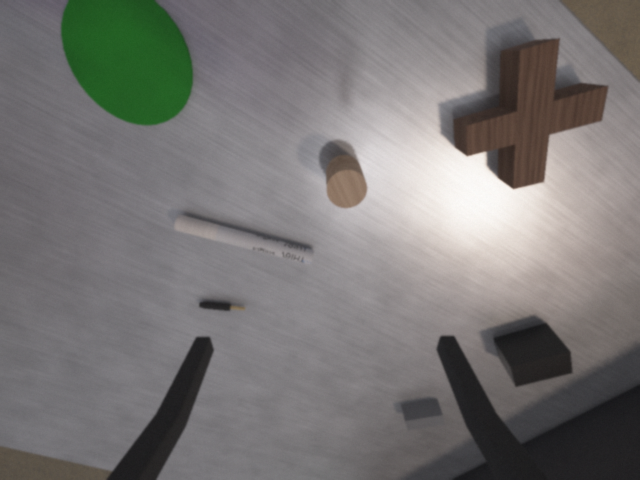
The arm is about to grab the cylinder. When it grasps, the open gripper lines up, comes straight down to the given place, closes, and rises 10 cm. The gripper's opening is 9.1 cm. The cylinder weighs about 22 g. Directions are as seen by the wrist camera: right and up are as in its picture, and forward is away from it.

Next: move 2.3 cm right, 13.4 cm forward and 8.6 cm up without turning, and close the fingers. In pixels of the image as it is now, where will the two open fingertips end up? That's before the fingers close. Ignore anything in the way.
(296, 188) and (403, 187)

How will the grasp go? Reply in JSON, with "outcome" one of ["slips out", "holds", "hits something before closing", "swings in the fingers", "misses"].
{"outcome": "holds"}

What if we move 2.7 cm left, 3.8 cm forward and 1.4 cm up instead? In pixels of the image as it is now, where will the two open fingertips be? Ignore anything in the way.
(187, 292) and (358, 291)

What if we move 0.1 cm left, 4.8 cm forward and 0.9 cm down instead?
(241, 330) and (402, 329)
